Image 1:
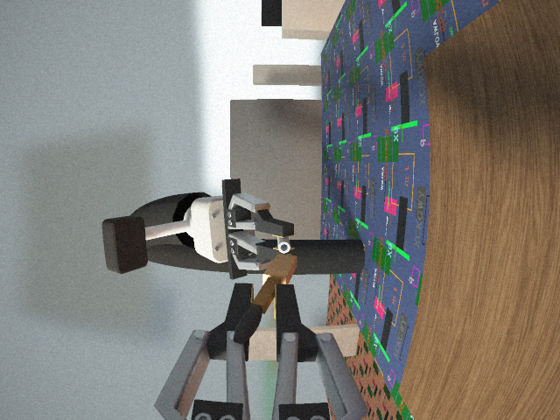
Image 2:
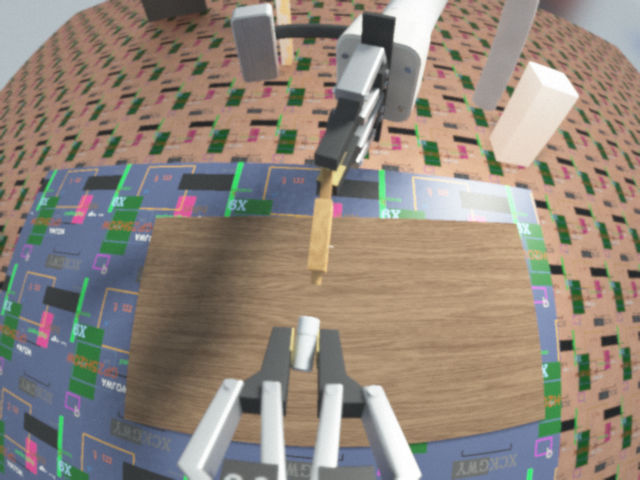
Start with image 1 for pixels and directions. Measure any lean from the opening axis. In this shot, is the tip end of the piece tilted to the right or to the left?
It's tilted to the right.
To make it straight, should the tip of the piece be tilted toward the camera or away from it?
The tip should be tilted 4° toward the camera.
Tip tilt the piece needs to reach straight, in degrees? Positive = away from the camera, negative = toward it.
-4°
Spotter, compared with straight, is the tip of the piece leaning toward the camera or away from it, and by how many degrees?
Away from the camera, 4°
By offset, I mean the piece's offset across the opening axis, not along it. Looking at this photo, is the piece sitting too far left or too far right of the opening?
It's sitting too far right.
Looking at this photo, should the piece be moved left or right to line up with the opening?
It should be moved left.
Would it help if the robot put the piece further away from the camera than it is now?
No
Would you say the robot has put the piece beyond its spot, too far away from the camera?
Yes
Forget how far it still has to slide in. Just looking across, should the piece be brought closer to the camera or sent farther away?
closer
